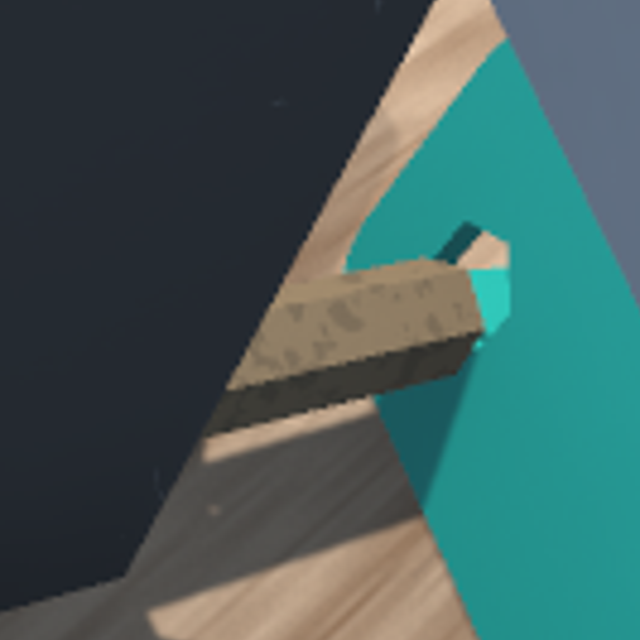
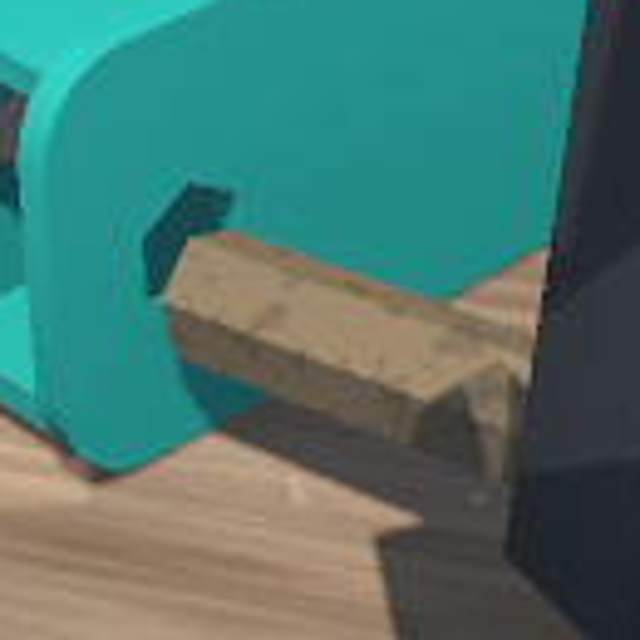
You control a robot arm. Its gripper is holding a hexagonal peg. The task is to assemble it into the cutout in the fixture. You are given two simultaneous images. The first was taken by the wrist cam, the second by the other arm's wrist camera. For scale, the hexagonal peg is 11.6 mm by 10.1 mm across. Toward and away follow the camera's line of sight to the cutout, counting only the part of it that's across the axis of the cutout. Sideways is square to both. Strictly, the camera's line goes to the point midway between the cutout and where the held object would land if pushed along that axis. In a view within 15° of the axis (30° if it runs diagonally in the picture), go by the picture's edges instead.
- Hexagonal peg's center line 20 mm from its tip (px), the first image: x=280, y=352
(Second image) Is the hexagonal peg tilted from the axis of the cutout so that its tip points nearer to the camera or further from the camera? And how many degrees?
Nearer, 5 deg
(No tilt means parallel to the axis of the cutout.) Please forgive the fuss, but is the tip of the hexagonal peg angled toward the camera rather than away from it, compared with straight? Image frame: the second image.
Yes
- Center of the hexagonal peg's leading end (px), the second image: x=203, y=292
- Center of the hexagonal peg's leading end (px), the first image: x=438, y=316
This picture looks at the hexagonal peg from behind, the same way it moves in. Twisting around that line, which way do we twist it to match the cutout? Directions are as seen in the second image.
Clockwise.
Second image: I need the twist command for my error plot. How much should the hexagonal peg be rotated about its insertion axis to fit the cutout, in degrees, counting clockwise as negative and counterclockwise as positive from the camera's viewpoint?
-11°
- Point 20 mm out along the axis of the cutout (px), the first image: x=291, y=299
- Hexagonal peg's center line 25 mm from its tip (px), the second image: x=442, y=380
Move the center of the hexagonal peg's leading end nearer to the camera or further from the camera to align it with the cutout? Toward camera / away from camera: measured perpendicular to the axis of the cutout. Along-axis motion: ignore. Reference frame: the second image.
Nearer
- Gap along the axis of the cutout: 0.9 mm
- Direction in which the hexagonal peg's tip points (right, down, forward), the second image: [-0.75, -0.12, 0.65]
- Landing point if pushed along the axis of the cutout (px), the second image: x=196, y=288
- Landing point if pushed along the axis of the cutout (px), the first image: x=446, y=315
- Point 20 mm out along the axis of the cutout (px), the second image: x=356, y=337
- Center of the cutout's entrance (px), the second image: x=192, y=247
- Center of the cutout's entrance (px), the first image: x=469, y=287
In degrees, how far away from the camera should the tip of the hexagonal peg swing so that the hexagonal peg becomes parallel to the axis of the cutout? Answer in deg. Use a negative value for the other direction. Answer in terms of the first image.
-6
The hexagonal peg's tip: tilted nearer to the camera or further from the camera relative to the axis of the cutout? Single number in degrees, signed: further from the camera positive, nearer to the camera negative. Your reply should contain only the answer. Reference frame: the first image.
+6
